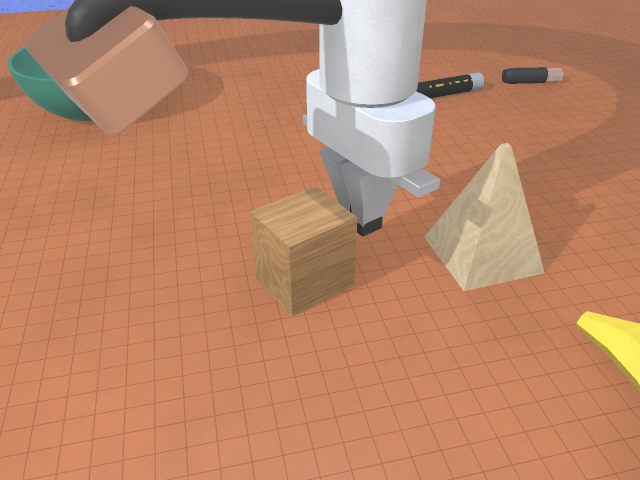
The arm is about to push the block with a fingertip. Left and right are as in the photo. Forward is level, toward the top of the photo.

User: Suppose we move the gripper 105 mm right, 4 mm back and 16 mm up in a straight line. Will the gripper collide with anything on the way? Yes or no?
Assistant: Yes
